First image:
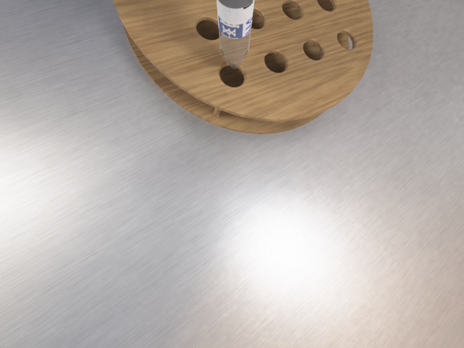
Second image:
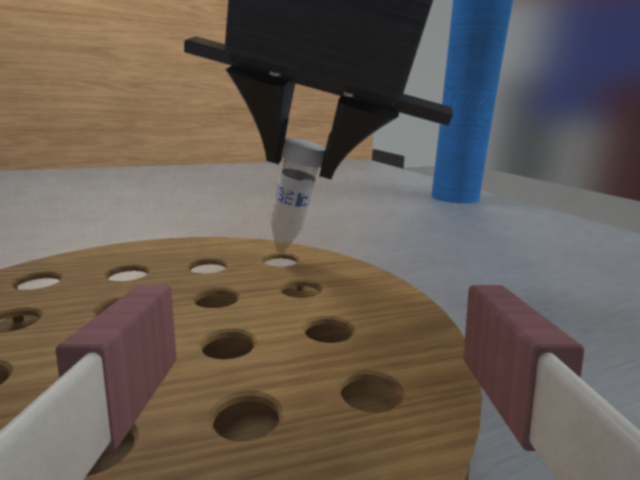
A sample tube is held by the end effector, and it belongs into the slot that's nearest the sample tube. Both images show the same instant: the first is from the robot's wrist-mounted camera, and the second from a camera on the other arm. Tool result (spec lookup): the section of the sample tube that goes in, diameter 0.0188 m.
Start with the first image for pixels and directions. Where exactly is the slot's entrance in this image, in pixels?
[232, 74]
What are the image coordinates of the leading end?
[234, 66]
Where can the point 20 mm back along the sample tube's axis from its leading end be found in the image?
[234, 41]
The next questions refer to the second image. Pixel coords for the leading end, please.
[280, 251]
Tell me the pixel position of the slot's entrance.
[280, 259]
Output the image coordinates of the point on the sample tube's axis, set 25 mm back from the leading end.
[289, 211]
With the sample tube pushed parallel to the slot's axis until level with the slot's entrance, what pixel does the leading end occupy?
[280, 260]
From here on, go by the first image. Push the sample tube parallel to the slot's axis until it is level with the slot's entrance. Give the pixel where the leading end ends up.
[232, 71]
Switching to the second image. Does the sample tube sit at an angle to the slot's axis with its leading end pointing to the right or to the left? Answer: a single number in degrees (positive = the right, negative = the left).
-12.2
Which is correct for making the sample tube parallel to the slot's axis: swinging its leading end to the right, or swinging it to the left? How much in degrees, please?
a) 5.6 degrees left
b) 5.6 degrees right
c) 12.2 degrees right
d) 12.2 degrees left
c
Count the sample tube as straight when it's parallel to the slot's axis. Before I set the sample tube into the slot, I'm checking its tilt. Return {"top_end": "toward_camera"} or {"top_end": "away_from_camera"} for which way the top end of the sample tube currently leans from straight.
{"top_end": "toward_camera"}
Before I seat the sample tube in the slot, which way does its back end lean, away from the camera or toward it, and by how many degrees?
Toward the camera, by 3.8 degrees.
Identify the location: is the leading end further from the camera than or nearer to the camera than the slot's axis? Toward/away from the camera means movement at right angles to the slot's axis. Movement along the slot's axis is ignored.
nearer
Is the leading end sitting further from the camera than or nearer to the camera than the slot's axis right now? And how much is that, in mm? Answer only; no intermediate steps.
2.1 mm nearer
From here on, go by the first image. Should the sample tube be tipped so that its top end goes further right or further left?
right
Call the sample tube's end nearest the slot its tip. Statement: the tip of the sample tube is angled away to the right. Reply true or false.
true
